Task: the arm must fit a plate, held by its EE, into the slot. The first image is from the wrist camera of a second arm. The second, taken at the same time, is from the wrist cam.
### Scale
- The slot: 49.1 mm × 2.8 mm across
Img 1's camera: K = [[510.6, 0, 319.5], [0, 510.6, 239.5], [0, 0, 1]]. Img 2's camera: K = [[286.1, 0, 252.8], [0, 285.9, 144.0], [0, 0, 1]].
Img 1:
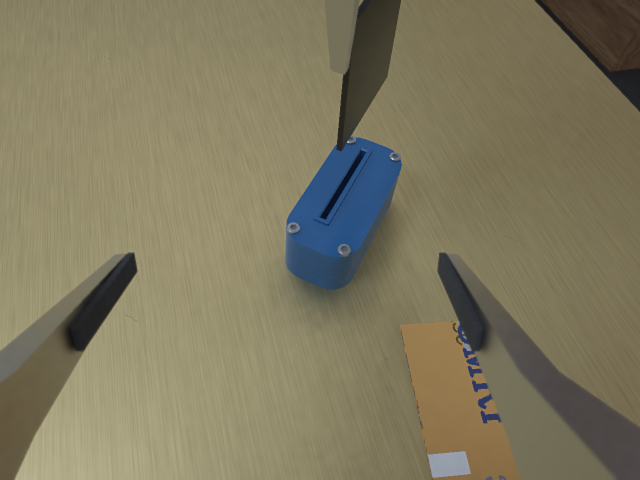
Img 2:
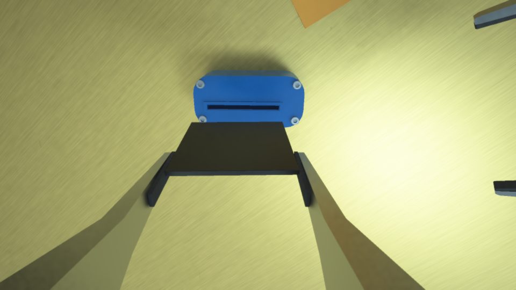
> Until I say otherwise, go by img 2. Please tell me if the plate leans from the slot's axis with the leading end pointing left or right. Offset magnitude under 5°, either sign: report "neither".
neither
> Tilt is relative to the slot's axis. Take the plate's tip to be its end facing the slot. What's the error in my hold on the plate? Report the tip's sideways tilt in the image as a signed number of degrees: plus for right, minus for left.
-4°
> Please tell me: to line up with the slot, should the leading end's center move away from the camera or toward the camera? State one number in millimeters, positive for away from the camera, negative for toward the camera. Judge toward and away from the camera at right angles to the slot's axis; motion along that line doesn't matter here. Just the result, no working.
+3
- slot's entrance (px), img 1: [344, 181]
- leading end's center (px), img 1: [363, 111]
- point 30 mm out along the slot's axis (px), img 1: [352, 134]
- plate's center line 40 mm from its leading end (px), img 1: [375, 22]
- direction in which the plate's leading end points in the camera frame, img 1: [-0.04, 0.55, 0.84]
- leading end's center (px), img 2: [237, 123]
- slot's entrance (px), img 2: [242, 107]
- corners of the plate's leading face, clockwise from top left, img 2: [191, 122], [282, 121], [282, 125], [191, 125]
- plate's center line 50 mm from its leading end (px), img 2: [233, 167]
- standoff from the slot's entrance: 44 mm
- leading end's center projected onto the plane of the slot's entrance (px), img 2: [243, 103]
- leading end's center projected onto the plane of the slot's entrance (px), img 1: [349, 184]
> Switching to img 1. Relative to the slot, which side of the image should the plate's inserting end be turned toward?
Left
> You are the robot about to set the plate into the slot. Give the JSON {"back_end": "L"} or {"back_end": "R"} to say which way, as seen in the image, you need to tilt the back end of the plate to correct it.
{"back_end": "R"}
